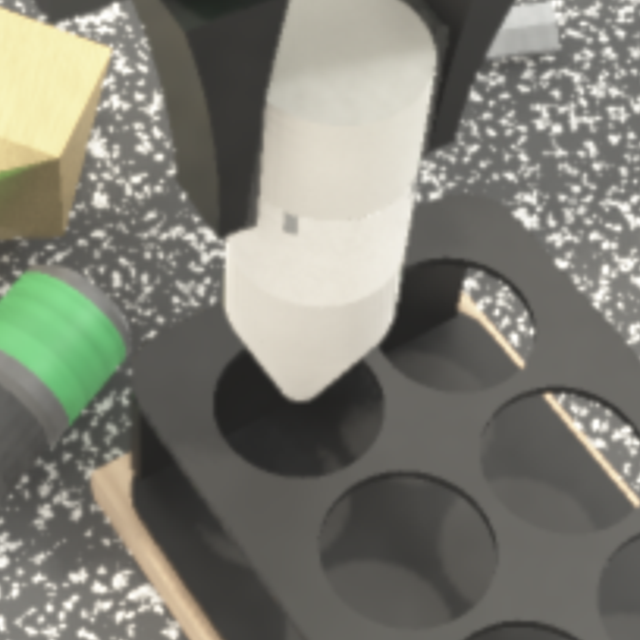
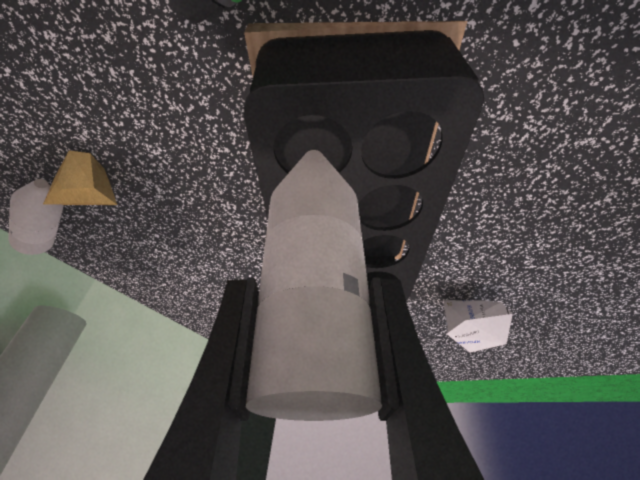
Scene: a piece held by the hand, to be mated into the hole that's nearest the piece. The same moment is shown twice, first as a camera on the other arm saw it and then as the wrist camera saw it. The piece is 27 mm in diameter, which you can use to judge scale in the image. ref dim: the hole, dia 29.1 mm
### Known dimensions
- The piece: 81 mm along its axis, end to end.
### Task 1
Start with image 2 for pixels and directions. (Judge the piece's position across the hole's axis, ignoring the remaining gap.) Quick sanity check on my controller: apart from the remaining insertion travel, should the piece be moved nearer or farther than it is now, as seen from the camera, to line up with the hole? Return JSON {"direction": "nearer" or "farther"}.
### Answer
{"direction": "farther"}
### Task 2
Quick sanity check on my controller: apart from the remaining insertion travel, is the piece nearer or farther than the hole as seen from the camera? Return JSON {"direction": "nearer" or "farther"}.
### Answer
{"direction": "nearer"}
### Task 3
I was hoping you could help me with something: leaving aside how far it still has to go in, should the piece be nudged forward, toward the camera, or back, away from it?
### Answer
back
